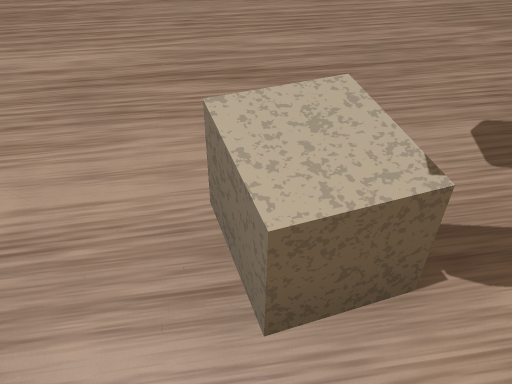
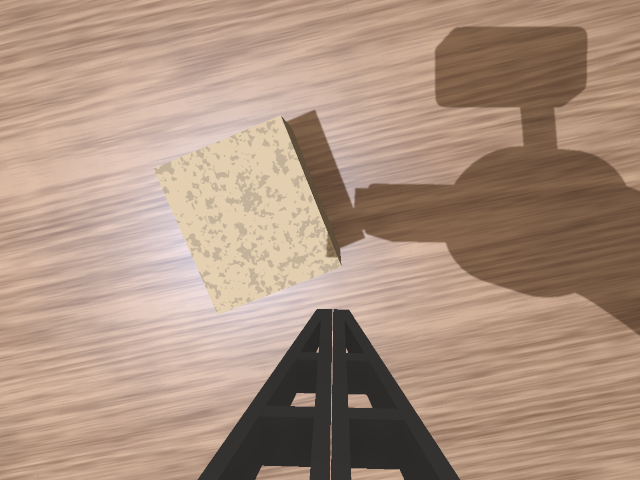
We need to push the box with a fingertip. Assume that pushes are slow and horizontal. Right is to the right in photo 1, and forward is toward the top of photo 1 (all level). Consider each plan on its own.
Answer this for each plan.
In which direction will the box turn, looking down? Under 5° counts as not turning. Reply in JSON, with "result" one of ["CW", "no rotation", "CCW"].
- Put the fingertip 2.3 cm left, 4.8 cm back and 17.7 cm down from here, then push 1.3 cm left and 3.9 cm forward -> {"result": "no rotation"}
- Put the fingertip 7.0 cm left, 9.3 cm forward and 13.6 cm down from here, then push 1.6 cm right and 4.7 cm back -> {"result": "no rotation"}
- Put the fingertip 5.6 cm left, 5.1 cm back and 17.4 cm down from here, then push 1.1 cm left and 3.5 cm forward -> {"result": "CW"}
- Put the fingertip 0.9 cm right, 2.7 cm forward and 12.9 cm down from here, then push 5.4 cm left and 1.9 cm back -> {"result": "CW"}
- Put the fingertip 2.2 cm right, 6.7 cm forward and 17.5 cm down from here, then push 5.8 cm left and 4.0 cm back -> {"result": "no rotation"}
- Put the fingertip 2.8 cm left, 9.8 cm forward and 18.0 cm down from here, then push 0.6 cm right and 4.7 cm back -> {"result": "CW"}
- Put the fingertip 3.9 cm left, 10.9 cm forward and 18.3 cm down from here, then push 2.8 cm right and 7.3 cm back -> {"result": "CW"}
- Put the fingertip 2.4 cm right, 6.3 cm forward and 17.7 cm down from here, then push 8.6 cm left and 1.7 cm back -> {"result": "CCW"}
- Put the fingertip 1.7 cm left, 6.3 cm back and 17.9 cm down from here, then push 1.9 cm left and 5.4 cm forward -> {"result": "no rotation"}
